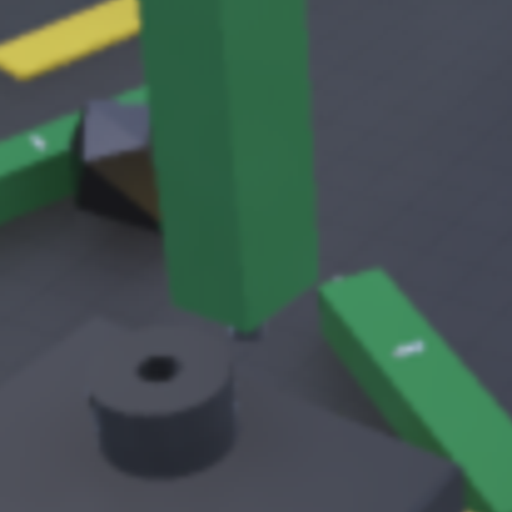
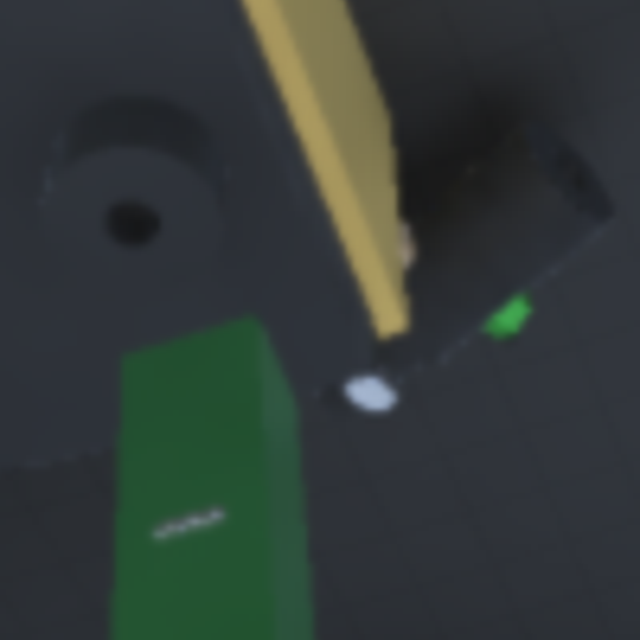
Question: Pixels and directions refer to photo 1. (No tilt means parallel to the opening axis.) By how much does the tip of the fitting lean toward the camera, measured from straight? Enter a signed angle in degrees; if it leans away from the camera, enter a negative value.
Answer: 3°
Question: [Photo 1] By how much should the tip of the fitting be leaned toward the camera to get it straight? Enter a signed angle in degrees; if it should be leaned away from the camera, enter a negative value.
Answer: -3°
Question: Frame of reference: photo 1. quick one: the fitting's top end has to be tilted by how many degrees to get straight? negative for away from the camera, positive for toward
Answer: +3°
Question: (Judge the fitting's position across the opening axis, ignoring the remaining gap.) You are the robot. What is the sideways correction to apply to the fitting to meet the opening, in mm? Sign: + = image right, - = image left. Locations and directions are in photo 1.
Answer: -9.7 mm
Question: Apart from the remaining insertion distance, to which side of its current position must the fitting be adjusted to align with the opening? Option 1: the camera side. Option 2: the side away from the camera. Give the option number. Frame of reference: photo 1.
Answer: 2
